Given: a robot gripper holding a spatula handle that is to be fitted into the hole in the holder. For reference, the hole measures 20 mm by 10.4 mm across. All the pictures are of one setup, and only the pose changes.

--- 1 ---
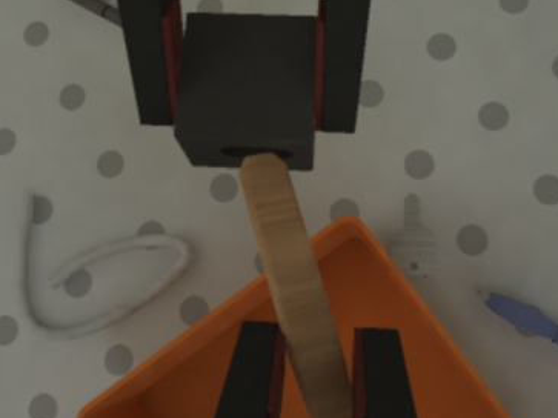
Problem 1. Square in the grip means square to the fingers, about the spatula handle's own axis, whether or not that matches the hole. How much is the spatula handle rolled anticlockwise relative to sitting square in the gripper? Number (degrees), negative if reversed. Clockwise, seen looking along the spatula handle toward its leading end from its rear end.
-20.2
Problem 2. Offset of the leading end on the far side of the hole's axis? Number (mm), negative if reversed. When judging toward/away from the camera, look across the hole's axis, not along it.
-2
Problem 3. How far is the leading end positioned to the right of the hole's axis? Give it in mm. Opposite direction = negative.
0
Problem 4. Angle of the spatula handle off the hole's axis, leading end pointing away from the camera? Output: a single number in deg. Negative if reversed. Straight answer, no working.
3.2
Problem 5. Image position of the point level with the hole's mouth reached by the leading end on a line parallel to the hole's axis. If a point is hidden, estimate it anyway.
[259, 150]

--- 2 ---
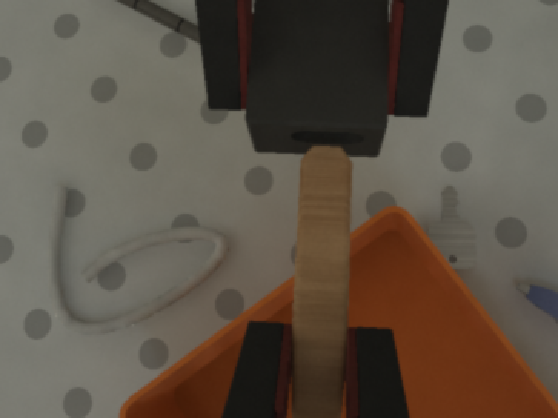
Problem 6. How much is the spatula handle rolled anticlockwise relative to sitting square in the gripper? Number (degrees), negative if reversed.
0.0
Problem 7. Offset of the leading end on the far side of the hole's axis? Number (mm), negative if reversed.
0
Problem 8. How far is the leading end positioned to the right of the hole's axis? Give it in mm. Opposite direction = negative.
0
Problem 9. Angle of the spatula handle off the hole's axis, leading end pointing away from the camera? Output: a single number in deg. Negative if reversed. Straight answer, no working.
0.0
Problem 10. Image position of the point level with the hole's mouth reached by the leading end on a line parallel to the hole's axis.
[327, 137]

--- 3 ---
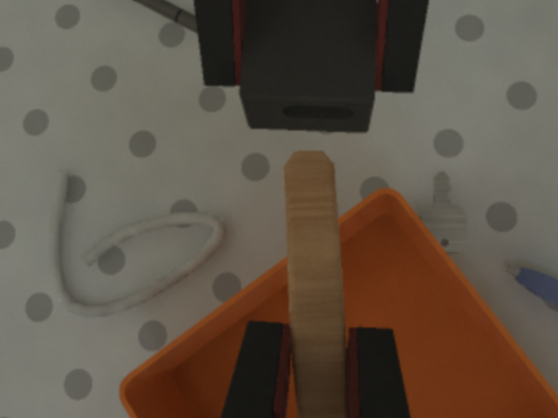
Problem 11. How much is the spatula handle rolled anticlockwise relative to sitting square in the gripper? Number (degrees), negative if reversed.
-3.1
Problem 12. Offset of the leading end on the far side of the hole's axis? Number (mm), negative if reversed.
-1
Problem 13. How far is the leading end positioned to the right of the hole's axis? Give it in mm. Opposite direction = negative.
-2
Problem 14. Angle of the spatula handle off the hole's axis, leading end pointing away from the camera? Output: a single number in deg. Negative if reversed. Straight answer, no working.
6.1
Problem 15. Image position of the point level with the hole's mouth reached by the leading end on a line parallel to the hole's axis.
[310, 111]
